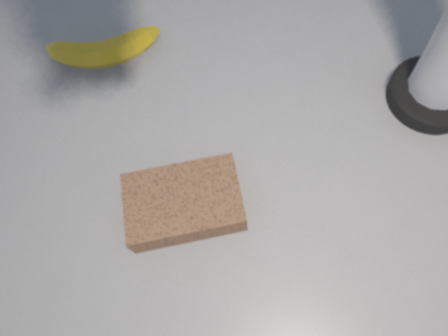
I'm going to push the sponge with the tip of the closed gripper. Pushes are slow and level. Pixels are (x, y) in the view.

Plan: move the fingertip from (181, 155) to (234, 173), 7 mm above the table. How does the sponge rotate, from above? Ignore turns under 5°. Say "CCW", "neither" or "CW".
CW

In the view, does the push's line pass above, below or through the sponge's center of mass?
Above it

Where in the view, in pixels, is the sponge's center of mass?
(184, 202)

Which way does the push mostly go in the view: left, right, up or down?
right
